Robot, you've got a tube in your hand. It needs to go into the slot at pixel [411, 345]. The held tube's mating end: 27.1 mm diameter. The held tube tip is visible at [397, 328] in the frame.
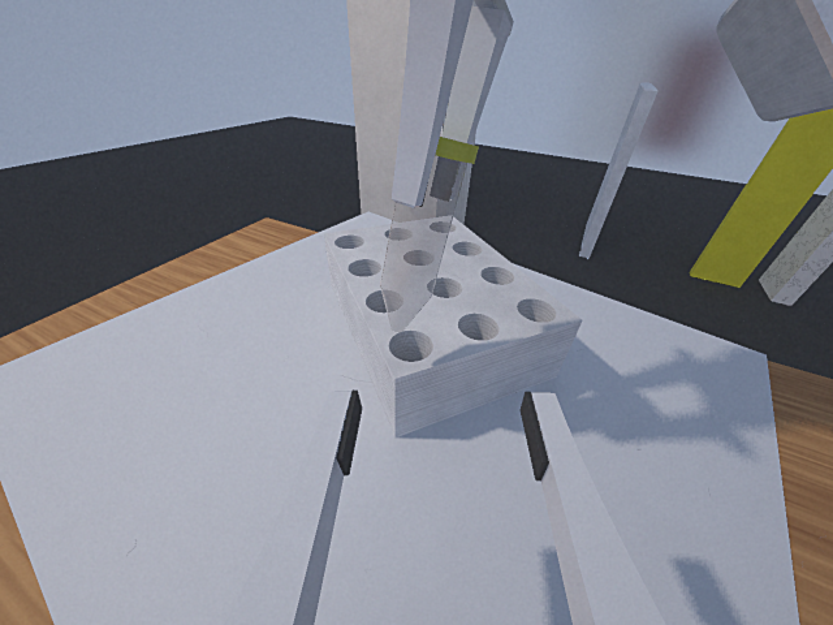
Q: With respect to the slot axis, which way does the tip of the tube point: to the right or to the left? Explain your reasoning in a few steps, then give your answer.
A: Tip at [397, 328]
50 mm back along its center line: [417, 240]
If it were straight, that would be at [397, 245]
The difference has a component of 19.8 px to the right
At about 2.17 px/mm, that's 19.8 / 2.17 = 9.1 mm
Its back end leans asin(9.1 / 50) = 10° that way, so its tip points to the left
Answer: left

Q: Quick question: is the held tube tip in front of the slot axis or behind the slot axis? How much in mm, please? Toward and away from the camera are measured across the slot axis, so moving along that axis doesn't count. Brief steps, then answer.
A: Tip at [397, 328], slot at [411, 345]
Gap along the axis ≈ 28.0 mm
Pushed straight in, it lands at [397, 364]
Its miss has a component of 19.0 px toward the viewer
Scale that way ≈ 1.18 px/mm
Offset = 19.0 / 1.18 = 16.1 mm
Answer: 16.1 mm in front

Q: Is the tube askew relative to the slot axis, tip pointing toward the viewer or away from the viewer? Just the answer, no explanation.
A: toward

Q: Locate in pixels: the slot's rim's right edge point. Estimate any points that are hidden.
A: [433, 345]

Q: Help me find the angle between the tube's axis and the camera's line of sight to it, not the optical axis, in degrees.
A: 59
